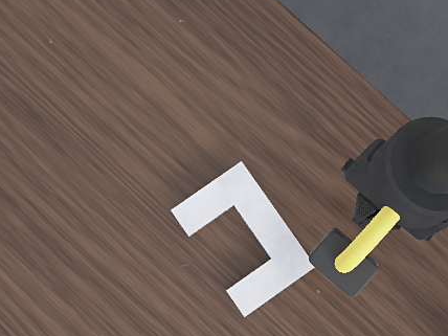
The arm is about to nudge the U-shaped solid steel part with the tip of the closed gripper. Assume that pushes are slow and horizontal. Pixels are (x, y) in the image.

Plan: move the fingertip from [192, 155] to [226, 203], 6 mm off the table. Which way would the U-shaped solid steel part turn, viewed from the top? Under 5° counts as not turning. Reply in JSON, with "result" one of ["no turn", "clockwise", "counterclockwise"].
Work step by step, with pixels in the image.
In the image, it goes mostly down.
The center of mass is at [248, 234].
The push's line passes through the center of mass.
Pushing down, through the center of mass, slides it with almost no turn.
Answer: {"result": "no turn"}
